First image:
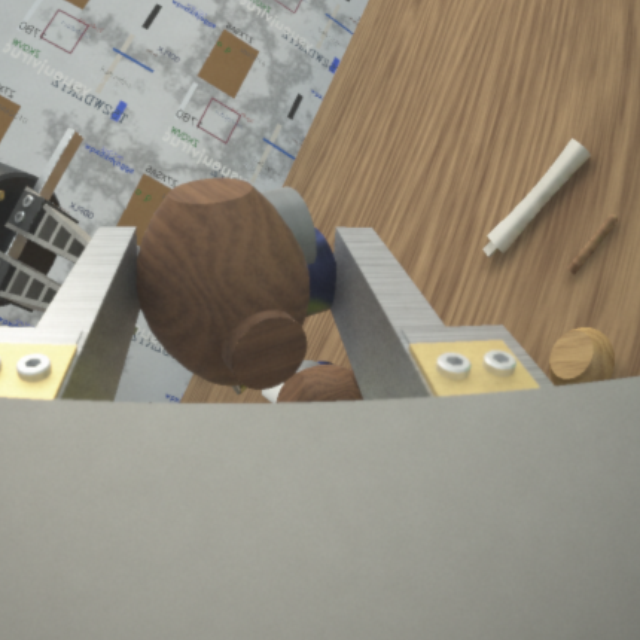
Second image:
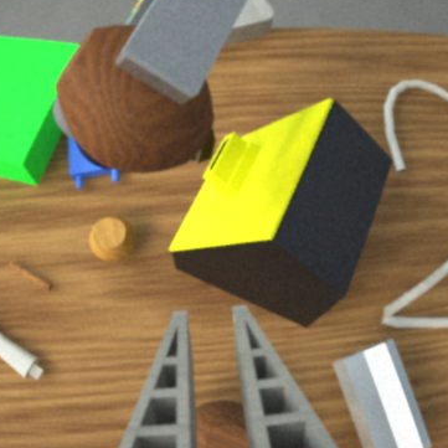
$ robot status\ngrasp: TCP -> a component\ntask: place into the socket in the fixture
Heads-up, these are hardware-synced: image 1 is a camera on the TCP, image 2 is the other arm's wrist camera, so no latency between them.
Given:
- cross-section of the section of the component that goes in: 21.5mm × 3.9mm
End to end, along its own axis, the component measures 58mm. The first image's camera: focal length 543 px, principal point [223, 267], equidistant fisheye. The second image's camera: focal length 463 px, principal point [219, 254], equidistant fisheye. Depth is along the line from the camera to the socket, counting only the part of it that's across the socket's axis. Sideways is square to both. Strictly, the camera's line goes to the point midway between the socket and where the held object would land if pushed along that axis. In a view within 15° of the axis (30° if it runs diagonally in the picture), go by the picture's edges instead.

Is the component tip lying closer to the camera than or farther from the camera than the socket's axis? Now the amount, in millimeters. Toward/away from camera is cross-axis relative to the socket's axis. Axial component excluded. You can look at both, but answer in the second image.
65.8 mm closer

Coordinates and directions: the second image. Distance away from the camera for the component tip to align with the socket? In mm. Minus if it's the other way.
65.8

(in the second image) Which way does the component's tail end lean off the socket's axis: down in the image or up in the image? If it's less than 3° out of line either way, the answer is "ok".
ok

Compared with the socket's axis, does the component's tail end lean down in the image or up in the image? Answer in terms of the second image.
down

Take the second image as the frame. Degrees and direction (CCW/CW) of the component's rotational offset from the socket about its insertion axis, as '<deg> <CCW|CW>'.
16 CCW

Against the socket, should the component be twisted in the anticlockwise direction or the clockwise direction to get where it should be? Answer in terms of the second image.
clockwise

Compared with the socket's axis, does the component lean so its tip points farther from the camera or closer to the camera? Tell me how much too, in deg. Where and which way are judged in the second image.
9° farther
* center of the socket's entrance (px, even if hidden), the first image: [437, 501]
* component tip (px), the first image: [234, 386]
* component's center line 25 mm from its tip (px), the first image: [224, 309]
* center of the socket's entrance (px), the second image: [218, 154]
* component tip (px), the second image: [212, 149]
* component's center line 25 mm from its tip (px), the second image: [156, 111]
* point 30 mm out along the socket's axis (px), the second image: [172, 118]
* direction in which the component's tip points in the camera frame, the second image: [0.73, 0.42, 0.54]
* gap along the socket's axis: 23.3 mm
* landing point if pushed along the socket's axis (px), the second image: [259, 187]
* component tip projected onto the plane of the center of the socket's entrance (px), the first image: [232, 441]
